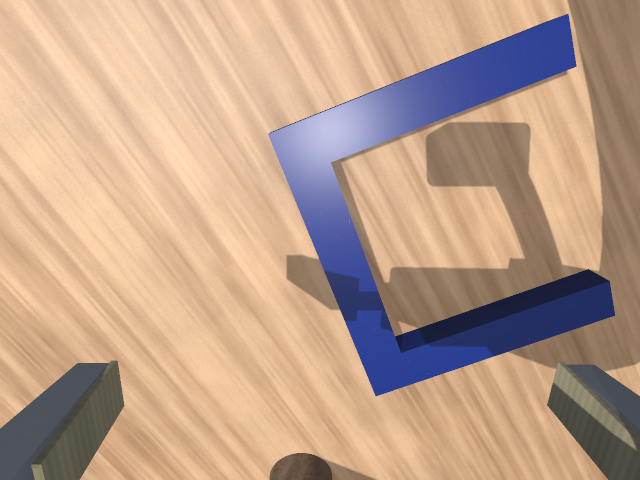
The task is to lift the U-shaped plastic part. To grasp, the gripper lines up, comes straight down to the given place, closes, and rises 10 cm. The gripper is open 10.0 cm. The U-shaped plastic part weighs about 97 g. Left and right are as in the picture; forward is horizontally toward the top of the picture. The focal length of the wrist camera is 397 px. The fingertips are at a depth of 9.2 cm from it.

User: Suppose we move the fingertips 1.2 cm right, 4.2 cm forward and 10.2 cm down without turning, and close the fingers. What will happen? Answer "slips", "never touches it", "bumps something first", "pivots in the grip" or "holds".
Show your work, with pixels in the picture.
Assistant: Open fingertips: (234, 149) and (459, 155)
Their height above the table: 0.6 cm
Way in: clear.
The fingers overlap it by 0.9 cm from their tips.
Width at the pads: 2.4 cm
Once gripped, the pads press on it about 15° from head-on.
Weight: about 97 g
Center of mass: (421, 239), 6.2 cm horizontally from the middle of where it's gripped
The pads can hold that.
Answer: holds

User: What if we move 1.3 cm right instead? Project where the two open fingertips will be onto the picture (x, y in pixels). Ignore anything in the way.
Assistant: (181, 381) and (605, 382)

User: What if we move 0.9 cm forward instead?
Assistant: (115, 349) and (558, 351)

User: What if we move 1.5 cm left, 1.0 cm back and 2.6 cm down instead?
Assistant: (114, 354) and (448, 355)
